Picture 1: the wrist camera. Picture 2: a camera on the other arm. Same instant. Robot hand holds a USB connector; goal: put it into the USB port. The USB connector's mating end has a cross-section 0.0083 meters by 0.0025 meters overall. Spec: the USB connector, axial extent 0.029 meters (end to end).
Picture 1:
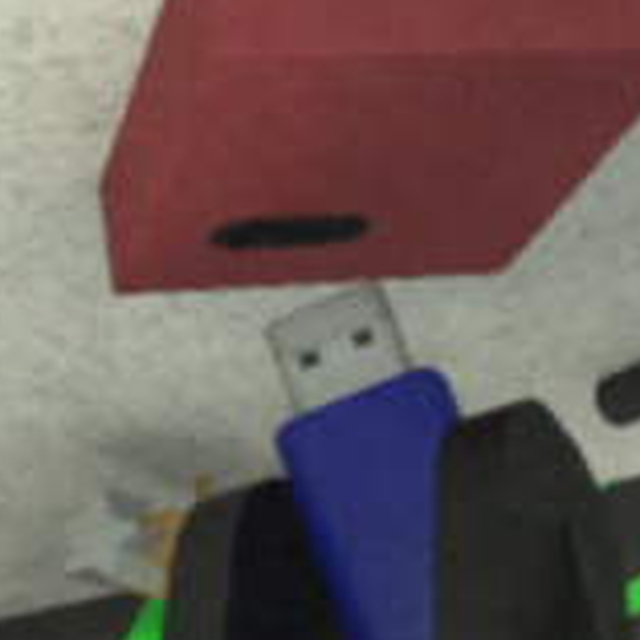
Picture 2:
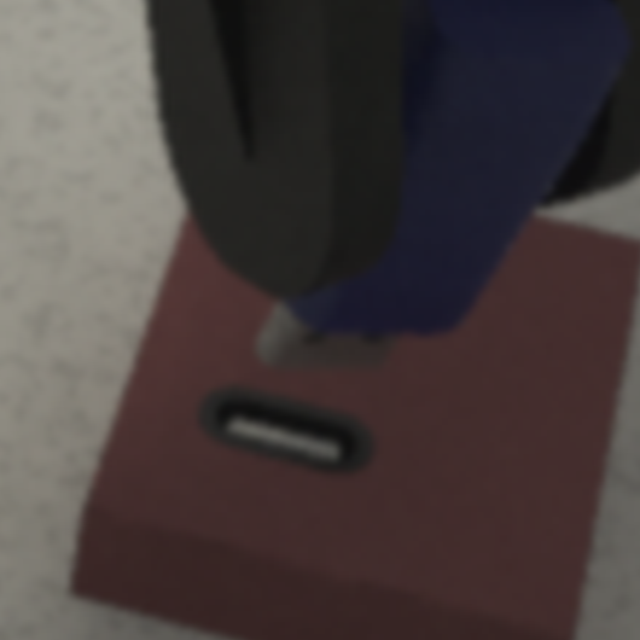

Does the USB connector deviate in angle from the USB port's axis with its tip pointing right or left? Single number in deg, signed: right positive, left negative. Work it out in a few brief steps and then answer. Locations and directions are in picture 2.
Tip at [319, 355]
20 mm back along its center line: [451, 128]
If it were straight, that would be at [381, 104]
The difference has a component of 74.0 px right
At about 18.9 px/mm, that's 74.0 / 18.9 = 3.9 mm
Its rear end leans asin(3.9 / 20) = 11° that way, so its tip points left
Final answer: -11
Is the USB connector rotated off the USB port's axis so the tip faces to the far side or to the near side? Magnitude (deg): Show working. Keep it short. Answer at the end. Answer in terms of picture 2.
If it were straight, the USB connector would be seen about 44° from end-on
It's seen about 44° from end-on
Its rear end leans 44 - 44 = 0°
Final answer: 0°
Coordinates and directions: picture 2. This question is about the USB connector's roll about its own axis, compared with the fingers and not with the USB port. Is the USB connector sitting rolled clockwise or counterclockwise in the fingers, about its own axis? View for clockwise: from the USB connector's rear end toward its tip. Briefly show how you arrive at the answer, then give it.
Across its tip, its midline runs from [255, 353] to [382, 356]
Square in the fingers, that would run from [263, 370] to [374, 340]
So it's rolled about 17° clockwise
Final answer: Clockwise
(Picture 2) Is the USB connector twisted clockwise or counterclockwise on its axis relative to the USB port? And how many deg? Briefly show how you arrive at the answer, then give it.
Across its tip, its midline runs from [255, 353] to [382, 356]
Matched to the USB port, that would run from [255, 329] to [383, 381]
So it's rolled about 27° counterclockwise
Final answer: Counterclockwise, 27°
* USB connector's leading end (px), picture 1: [321, 306]
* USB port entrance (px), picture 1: [290, 231]
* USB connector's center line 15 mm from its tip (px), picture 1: [404, 521]
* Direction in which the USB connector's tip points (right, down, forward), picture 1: [-0.36, -0.89, 0.27]
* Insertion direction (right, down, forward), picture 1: [-0.18, -0.92, 0.35]
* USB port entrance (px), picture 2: [286, 429]
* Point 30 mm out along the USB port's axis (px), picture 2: [376, 55]
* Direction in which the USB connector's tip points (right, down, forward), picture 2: [-0.23, 0.59, 0.78]
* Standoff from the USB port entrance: 5.8 mm
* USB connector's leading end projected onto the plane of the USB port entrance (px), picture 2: [303, 419]
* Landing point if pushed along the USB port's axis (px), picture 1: [306, 224]
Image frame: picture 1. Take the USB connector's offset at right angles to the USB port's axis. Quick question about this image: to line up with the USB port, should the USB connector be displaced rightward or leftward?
It should be displaced leftward.
